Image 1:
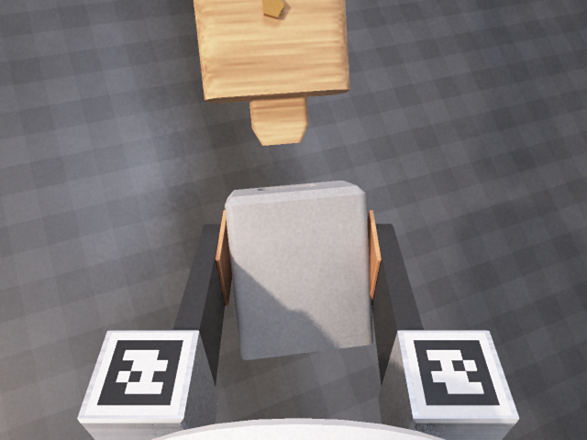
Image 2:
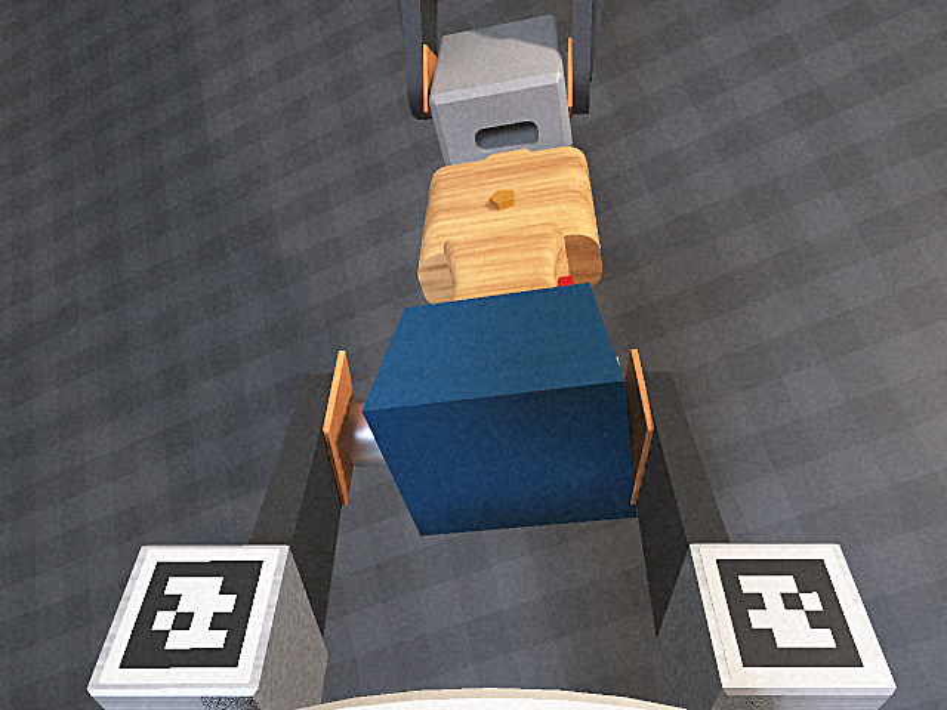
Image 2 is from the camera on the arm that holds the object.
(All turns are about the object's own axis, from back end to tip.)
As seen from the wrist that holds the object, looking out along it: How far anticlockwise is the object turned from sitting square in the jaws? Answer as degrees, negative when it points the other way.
11
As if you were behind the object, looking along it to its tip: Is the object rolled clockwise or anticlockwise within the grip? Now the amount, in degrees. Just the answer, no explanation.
Anticlockwise, 11 degrees
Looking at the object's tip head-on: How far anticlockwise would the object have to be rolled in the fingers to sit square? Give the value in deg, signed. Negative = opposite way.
11
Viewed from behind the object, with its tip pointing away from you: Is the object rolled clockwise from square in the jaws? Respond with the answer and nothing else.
No
